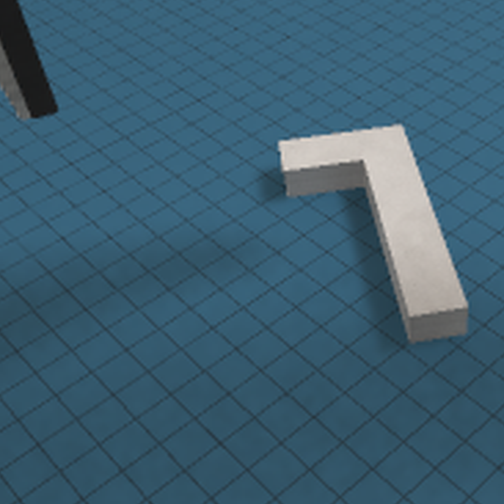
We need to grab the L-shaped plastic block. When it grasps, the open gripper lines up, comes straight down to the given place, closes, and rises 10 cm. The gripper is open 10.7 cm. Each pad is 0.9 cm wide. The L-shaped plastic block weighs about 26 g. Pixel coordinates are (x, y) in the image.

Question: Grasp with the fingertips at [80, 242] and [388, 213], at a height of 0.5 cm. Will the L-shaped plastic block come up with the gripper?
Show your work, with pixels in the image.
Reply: Way in: a finger hits the L-shaped plastic block at [392, 207].
Answer: No.
